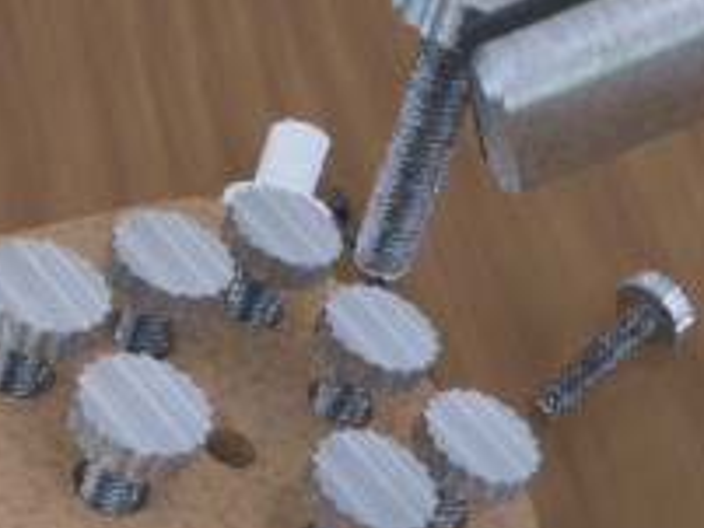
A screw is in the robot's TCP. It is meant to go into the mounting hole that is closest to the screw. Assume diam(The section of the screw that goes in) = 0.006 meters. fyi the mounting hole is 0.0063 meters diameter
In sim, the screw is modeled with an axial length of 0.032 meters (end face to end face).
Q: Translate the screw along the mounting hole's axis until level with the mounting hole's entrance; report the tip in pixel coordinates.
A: (283, 443)
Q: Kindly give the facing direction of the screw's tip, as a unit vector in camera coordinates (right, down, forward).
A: [-0.21, 0.58, 0.78]
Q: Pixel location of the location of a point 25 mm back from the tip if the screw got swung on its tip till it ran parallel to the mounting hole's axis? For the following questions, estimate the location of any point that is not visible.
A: (492, 49)
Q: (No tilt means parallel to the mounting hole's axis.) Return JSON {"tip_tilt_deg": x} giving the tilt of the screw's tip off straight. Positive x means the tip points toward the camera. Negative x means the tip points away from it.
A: {"tip_tilt_deg": -5}
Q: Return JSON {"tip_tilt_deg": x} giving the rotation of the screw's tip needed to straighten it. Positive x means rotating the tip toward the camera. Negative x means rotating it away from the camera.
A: {"tip_tilt_deg": 5}
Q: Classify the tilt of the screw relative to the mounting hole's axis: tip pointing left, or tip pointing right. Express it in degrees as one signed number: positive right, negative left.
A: 7
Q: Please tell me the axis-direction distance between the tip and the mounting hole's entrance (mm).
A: 27.7 mm
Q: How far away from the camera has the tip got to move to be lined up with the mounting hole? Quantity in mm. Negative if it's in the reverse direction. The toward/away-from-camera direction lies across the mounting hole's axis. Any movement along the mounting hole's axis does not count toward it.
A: -3.7
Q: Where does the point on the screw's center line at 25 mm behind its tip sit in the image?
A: (455, 44)
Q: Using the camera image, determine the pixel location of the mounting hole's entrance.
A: (233, 440)
